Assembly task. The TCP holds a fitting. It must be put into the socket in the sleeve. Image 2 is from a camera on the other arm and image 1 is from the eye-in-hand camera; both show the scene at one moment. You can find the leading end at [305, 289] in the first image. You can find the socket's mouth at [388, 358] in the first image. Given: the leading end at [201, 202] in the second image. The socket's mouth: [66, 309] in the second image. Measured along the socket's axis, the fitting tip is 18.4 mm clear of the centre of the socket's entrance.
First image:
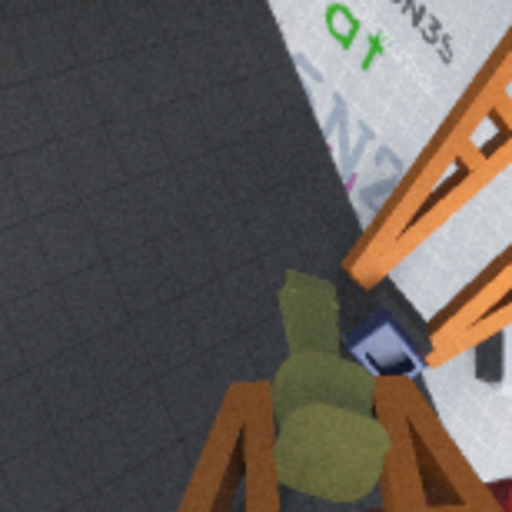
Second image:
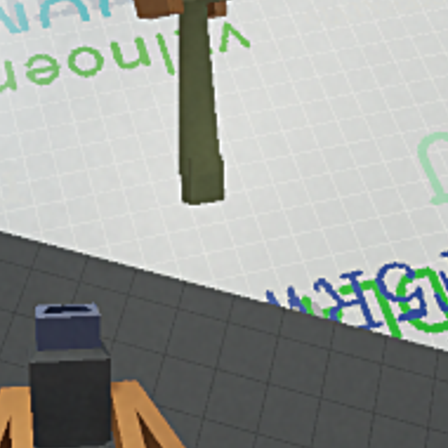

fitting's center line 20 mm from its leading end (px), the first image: [314, 346]
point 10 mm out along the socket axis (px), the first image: [394, 384]
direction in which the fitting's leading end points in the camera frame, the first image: [-0.13, -0.27, 0.95]
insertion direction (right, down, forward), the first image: [-0.11, -0.25, 0.96]
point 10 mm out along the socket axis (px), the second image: [65, 253]
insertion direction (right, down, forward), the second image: [0.02, 0.99, 0.13]
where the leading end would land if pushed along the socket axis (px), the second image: [202, 304]
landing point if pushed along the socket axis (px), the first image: [301, 248]
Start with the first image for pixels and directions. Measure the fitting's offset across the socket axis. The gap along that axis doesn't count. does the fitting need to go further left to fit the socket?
no
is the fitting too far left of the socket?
yes
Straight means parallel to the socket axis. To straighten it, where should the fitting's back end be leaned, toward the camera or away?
It should be leaned toward the camera.
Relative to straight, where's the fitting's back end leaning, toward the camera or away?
It's leaning away from the camera.
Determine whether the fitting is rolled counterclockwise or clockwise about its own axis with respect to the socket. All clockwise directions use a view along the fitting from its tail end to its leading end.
counterclockwise
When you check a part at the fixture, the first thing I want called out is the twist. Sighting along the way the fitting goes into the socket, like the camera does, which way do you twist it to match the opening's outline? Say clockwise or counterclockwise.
clockwise
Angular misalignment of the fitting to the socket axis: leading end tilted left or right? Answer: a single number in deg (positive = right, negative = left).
-1
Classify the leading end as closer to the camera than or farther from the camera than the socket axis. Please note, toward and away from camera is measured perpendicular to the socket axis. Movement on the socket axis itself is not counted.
closer
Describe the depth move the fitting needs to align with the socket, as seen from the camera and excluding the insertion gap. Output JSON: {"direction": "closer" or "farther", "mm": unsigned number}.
{"direction": "farther", "mm": 21.6}
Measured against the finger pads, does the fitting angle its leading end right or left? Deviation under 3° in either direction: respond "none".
none
